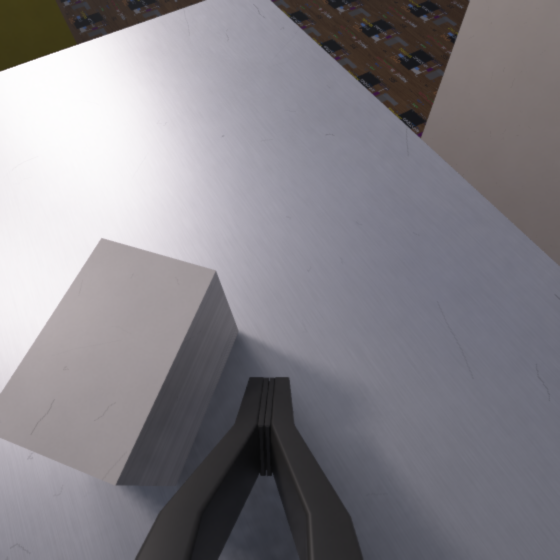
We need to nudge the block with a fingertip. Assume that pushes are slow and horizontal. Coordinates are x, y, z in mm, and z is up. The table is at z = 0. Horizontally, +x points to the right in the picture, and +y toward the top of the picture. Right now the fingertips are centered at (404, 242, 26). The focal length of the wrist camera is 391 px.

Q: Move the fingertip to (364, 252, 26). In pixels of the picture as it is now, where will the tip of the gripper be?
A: (167, 375)

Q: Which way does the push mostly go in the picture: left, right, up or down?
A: left

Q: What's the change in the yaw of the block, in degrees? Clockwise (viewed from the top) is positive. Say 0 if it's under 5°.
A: 0

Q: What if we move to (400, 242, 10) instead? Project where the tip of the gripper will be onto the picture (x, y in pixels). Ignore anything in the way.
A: (261, 407)

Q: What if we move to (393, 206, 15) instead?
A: (240, 510)

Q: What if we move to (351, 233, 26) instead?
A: (127, 426)

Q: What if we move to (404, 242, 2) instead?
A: (273, 410)
